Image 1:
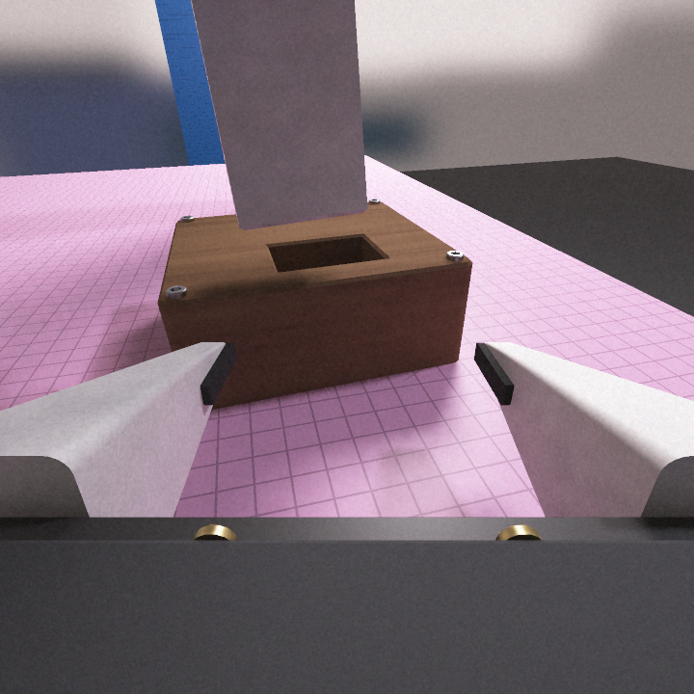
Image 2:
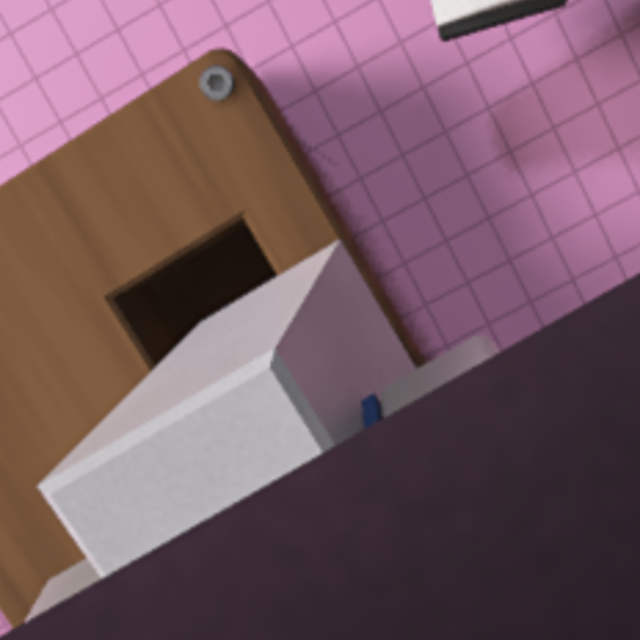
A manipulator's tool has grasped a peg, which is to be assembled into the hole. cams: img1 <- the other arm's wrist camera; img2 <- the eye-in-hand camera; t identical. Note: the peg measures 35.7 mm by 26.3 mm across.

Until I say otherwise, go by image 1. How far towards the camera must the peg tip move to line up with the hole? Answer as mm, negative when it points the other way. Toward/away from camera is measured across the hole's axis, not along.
-16.1
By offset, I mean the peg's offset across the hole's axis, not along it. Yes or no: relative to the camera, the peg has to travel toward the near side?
No
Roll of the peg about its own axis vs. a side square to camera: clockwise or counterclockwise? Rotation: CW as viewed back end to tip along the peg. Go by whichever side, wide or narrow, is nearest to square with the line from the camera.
counterclockwise
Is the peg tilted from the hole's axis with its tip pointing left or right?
right
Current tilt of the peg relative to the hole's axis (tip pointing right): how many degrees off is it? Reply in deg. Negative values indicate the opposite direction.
3
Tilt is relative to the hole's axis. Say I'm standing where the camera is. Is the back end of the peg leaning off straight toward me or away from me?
Away
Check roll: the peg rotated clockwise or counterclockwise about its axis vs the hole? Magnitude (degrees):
0°
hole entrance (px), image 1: (324, 250)
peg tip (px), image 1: (297, 214)
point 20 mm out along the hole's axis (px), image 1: (321, 192)
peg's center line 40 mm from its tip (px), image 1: (275, 52)
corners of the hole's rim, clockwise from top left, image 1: (267, 244), (362, 234), (386, 257), (278, 271)
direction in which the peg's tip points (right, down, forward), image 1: [0.09, 0.87, 0.48]
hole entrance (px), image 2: (231, 348)
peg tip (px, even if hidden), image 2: (327, 374)
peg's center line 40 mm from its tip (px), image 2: (301, 448)
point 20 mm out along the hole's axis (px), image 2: (216, 365)
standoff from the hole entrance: 17.4 mm
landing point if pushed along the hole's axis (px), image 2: (331, 359)
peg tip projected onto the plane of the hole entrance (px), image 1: (302, 268)
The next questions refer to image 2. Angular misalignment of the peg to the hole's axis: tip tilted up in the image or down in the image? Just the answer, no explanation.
up
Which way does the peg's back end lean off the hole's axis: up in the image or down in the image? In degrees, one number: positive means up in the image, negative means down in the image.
-5
